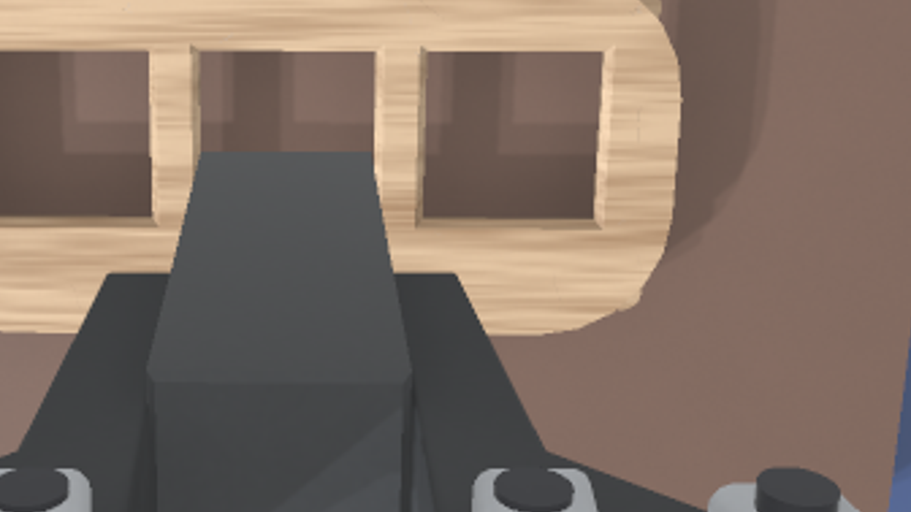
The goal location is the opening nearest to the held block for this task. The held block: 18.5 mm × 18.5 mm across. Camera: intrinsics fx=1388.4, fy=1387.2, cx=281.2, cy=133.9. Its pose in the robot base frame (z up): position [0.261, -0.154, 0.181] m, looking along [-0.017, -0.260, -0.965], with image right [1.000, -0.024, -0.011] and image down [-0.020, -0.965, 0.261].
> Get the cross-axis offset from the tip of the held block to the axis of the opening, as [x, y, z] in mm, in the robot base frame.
[0.0, 1.3, 0.0]

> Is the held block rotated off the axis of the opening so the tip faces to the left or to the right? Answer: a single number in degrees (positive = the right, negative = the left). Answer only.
0

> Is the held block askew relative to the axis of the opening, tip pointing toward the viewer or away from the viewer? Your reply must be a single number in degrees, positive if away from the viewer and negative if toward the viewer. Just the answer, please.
0

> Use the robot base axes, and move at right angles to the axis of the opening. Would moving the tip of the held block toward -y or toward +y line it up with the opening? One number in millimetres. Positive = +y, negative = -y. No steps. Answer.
1

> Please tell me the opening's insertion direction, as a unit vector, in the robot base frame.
[0.00, 0.00, -1.00]

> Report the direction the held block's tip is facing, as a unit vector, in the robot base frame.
[0.00, 0.00, -1.00]

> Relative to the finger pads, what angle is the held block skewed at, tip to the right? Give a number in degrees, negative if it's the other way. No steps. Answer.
1

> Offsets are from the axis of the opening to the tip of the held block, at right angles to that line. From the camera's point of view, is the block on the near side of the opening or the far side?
The far side.

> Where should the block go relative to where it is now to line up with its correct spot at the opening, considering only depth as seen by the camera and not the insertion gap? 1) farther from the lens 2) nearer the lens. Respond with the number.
2
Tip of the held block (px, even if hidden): x=285, y=230
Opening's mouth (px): x=287, y=138
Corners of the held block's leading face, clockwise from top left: x=207, y=155, x=364, y=155, x=362, y=303, x=209, y=302
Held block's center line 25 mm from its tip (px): x=283, y=317
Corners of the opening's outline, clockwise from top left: x=198, y=52, x=376, y=52, x=373, y=221, x=201, y=220
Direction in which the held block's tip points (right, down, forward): [0.01, -0.26, 0.97]
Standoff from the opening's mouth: 34 mm
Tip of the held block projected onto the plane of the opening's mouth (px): x=287, y=147
